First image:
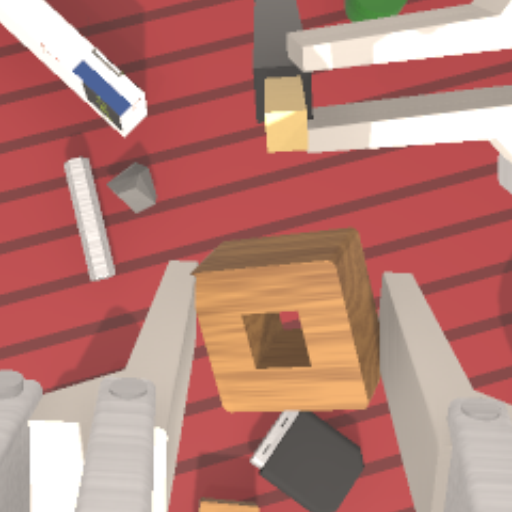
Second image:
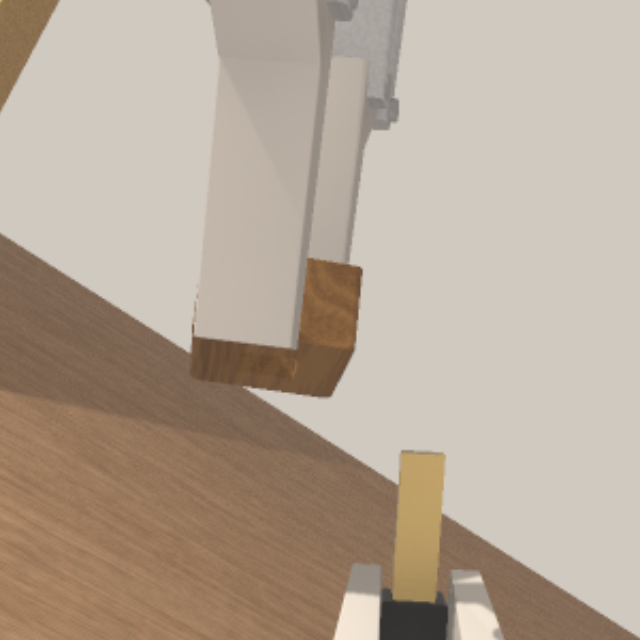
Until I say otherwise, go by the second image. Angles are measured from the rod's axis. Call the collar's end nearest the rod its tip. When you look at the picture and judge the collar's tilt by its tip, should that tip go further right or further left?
The tip should go further right.
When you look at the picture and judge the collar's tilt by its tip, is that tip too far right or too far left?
The tip is too far left.
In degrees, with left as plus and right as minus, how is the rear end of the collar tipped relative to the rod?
-2°
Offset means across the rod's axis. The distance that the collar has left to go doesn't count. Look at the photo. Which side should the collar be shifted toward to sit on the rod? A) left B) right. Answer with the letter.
B
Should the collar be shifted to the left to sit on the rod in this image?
No
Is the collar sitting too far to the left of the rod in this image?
Yes
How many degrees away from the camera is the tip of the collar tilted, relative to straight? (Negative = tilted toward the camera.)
-20°
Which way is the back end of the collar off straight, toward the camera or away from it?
Away from the camera, by 20°.
